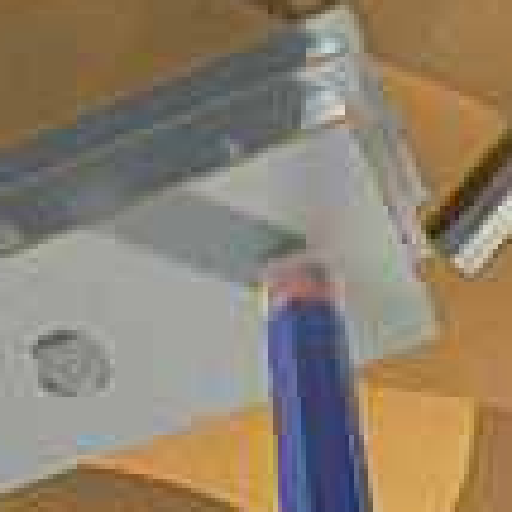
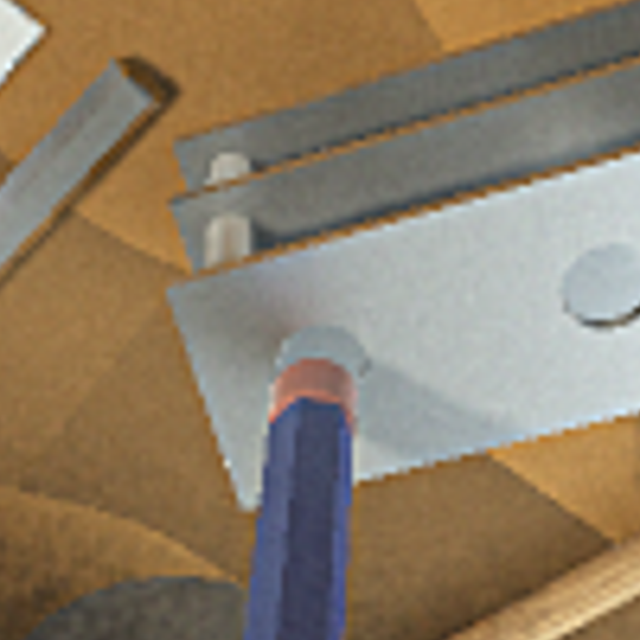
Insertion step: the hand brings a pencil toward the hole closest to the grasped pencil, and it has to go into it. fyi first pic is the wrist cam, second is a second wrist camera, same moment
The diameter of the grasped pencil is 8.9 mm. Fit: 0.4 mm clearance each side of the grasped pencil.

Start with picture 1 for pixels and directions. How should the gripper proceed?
Swing the pencil's back end 4° left, pivoting on its leading end. Move the pencil 1 mm left and 1 mm farther from the camera. Then guide it straight in.
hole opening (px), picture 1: (296, 279)
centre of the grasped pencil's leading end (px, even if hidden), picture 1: (301, 289)
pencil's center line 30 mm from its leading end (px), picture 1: (319, 443)
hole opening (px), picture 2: (321, 364)
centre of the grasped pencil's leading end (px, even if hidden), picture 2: (314, 390)
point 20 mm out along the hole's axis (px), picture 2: (328, 467)
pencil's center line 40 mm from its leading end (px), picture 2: (295, 614)
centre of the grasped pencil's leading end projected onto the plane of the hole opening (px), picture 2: (313, 371)
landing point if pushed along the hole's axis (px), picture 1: (302, 273)
